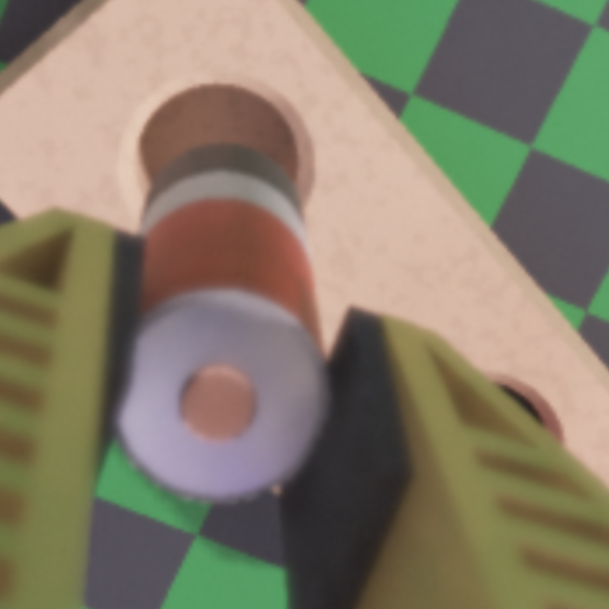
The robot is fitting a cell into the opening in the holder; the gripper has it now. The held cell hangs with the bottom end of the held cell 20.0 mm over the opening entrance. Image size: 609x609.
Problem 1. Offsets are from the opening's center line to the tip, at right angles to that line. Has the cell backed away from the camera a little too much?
No
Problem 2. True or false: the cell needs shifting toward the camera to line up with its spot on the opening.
False
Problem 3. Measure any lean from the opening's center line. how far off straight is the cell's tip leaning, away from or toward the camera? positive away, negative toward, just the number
+5°
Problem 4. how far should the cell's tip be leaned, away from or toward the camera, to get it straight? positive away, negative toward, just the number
-5°
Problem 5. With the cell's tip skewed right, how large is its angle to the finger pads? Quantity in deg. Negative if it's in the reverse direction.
2
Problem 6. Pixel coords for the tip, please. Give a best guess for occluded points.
(222, 222)
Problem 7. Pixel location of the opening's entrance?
(216, 168)
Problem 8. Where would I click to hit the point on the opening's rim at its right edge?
(299, 167)
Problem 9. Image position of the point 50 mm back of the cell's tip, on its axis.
(217, 400)
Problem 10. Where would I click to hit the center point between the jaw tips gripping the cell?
(213, 361)
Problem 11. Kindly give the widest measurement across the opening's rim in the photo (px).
165 px
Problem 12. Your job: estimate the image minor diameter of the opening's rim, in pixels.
159 px
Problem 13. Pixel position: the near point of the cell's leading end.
(221, 141)
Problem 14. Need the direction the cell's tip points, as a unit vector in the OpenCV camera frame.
[0.01, -0.32, 0.95]
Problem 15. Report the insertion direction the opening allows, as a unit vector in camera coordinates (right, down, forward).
[0.00, -0.39, 0.92]
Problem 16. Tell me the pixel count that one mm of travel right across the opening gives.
10.3
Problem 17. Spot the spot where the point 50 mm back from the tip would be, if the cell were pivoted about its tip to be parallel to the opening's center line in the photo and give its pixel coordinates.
(226, 460)
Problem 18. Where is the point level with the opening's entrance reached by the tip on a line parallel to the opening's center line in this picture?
(221, 159)
